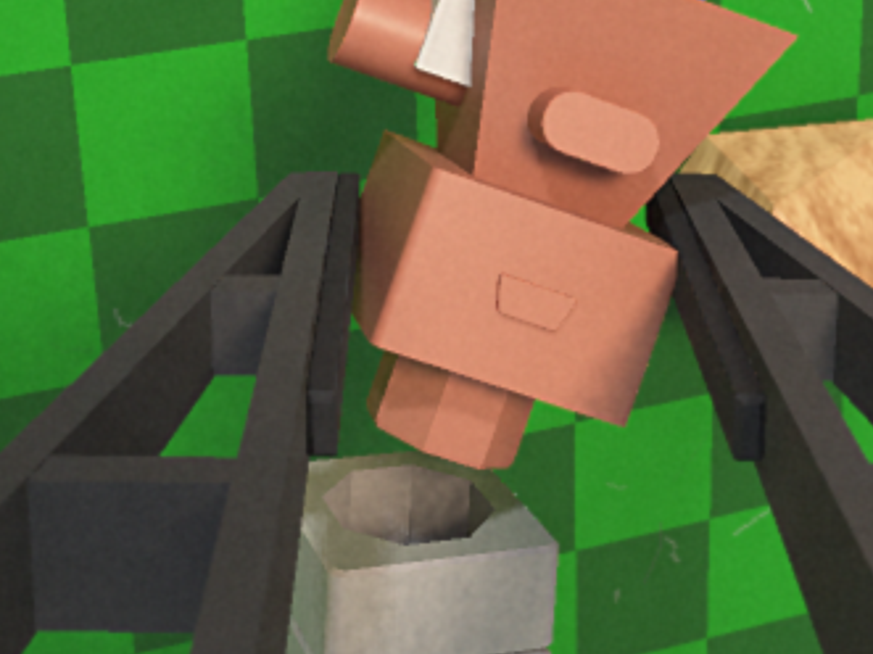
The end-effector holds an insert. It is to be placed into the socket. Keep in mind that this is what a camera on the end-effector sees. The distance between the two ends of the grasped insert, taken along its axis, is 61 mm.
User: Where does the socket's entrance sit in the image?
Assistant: (408, 503)

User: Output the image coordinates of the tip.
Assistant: (436, 438)

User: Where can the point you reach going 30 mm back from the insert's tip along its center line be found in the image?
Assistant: (565, 74)

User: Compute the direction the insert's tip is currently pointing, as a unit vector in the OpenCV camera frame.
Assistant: [-0.34, 0.94, -0.03]

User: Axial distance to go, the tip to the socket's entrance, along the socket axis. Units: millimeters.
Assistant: 8 mm

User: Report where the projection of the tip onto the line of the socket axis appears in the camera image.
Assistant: (413, 411)

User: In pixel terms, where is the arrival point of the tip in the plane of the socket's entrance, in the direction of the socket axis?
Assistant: (431, 532)

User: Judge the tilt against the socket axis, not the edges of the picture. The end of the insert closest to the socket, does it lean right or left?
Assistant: It leans left.

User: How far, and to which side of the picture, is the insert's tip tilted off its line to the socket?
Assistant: 16.5° to the left

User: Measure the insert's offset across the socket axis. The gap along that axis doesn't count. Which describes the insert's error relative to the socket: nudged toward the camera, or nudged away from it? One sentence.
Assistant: It's nudged toward the camera.

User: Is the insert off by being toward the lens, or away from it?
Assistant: Toward the lens, 5 mm.

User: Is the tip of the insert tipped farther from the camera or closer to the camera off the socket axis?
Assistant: Closer

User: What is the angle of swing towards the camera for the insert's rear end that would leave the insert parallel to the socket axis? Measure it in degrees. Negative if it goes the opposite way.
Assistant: 11.3
